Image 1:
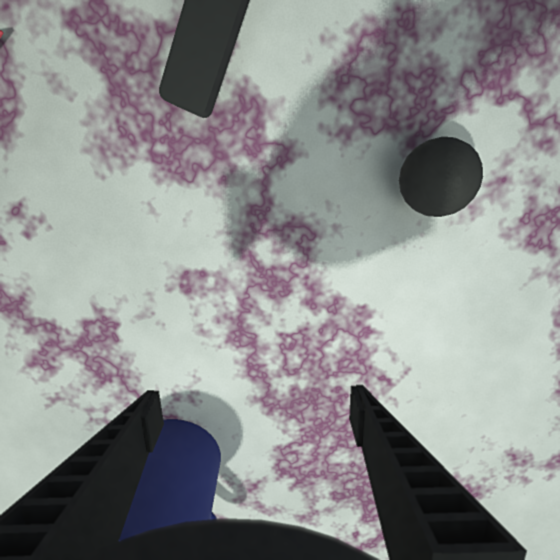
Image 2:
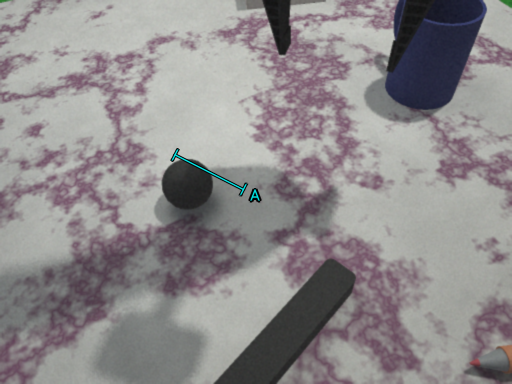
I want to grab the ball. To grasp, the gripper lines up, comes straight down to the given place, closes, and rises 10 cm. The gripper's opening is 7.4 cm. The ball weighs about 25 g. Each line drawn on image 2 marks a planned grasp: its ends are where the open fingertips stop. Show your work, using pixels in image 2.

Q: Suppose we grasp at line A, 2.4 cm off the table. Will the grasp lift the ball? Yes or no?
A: Open fingertips: (175, 154) and (243, 189)
Way in: clear.
The fingers overlap it by 1.6 cm from their tips.
They meet a corner or a slope.
That's too steep for friction to hold.
Answer: No
